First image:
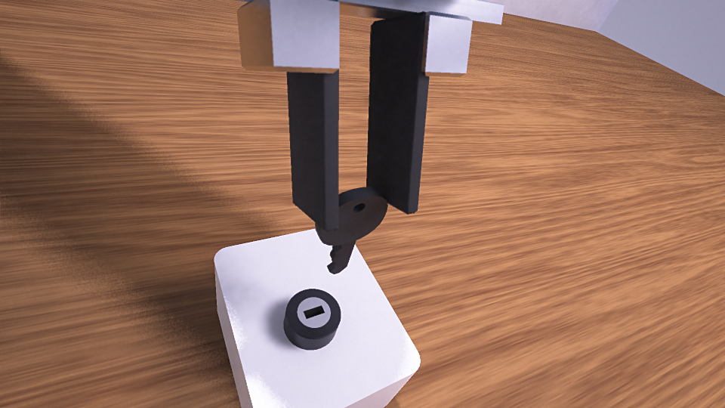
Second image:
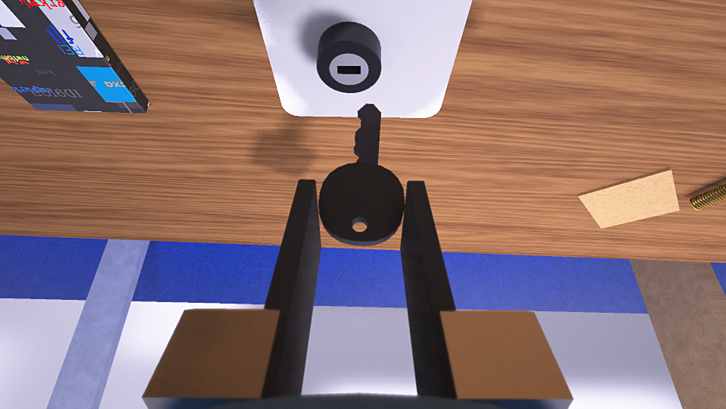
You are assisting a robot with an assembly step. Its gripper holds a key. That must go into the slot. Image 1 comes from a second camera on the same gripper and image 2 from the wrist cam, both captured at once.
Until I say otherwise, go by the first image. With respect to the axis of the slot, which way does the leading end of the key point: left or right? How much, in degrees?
Right, 1°

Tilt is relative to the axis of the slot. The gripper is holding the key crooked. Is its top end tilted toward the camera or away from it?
toward

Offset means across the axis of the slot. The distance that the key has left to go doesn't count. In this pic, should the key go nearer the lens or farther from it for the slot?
Nearer
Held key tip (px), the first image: (335, 270)
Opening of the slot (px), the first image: (314, 312)
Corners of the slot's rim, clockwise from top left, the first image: (303, 311), (321, 305), (325, 312), (306, 319)
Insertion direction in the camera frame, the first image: [-0.25, 0.71, 0.66]
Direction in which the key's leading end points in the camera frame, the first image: [-0.22, 0.65, 0.73]
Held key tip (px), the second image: (369, 106)
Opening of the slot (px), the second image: (349, 69)
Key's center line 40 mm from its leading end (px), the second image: (359, 231)
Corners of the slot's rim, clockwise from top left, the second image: (337, 65), (360, 65), (360, 74), (337, 73)
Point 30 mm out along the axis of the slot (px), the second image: (346, 141)
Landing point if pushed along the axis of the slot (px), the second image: (369, 60)
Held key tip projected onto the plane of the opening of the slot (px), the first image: (326, 298)

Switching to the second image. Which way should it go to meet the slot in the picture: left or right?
Left

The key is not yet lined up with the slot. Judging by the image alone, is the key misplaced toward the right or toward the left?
Toward the right

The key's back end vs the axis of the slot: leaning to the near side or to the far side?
Far side

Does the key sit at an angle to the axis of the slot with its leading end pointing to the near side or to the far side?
Near side
